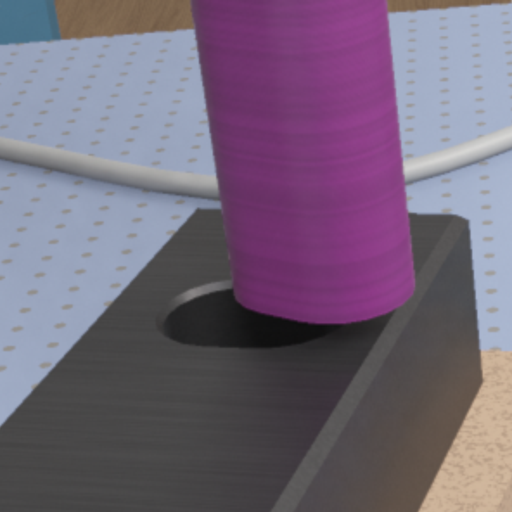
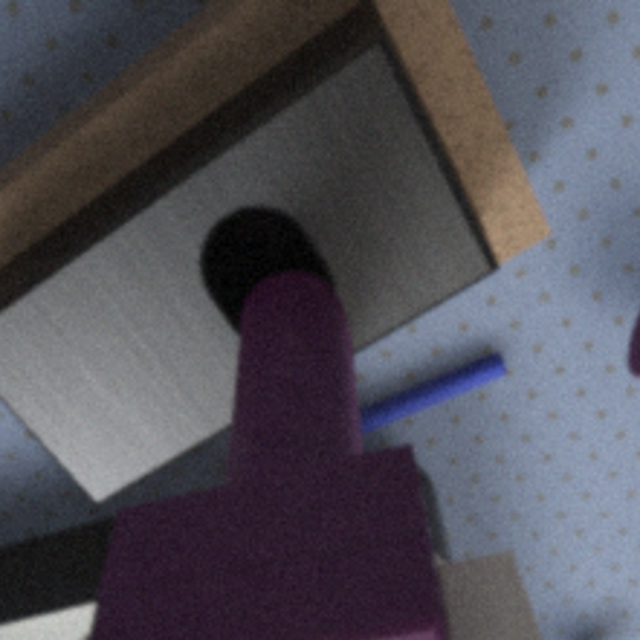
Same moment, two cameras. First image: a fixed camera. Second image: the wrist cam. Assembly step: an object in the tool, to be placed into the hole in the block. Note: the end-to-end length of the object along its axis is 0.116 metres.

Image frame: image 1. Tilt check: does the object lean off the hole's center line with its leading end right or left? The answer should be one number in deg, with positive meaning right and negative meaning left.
0
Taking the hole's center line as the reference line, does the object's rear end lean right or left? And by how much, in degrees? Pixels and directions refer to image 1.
0°
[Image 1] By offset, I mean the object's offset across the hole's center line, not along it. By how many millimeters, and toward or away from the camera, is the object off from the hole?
5 mm toward the camera.
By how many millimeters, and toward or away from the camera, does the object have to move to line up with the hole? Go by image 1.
5 mm away from the camera.
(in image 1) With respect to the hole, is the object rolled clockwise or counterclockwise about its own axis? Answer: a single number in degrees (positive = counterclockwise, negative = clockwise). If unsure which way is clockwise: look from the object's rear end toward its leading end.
-18
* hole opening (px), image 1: (255, 312)
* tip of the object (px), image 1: (324, 288)
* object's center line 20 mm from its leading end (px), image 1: (308, 161)
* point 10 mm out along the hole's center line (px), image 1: (246, 251)
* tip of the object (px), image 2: (298, 340)
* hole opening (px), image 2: (268, 282)
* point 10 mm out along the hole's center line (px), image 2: (267, 303)
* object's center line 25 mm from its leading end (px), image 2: (298, 400)
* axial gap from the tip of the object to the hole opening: 5 mm
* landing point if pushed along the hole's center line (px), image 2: (298, 331)
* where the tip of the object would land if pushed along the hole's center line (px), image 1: (327, 316)
